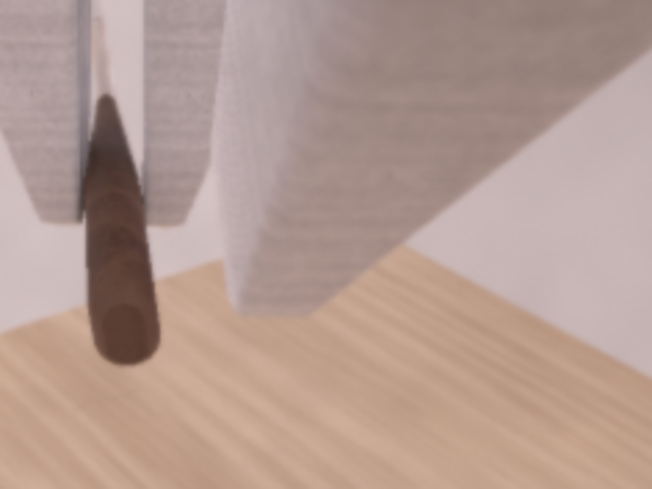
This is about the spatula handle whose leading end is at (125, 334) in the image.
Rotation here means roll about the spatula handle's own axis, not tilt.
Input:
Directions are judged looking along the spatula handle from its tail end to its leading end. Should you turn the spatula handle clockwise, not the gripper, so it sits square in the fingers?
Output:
No
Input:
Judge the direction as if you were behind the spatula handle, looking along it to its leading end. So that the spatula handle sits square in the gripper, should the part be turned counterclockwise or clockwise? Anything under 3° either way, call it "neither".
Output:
Counterclockwise
